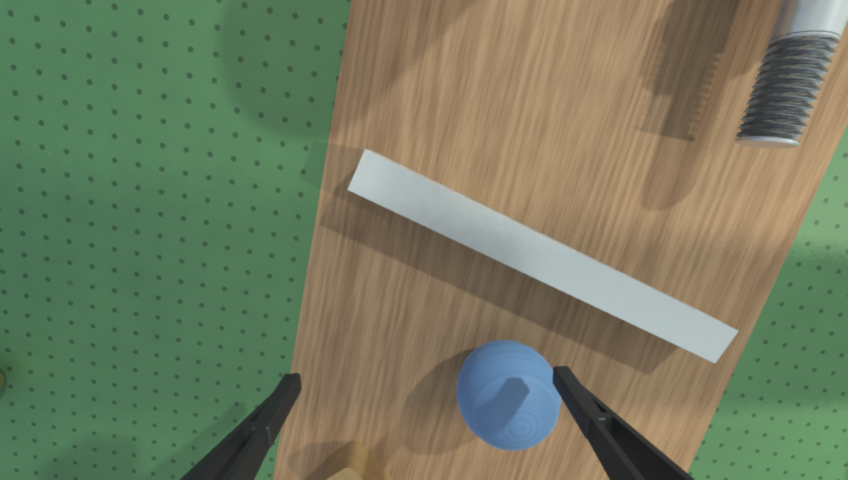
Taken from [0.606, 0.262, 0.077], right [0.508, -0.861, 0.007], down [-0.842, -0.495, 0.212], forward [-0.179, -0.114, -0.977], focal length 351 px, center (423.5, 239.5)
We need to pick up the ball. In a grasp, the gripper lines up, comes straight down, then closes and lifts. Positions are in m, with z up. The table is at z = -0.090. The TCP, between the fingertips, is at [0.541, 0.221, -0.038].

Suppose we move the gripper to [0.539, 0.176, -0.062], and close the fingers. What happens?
It's held firmly, and lifts cleanly.

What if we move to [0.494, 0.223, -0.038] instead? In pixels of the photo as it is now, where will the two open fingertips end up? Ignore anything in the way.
[241, 471] and [477, 465]

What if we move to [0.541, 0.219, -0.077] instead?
[332, 333] and [525, 328]

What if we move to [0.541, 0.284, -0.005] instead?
[35, 348] and [396, 338]
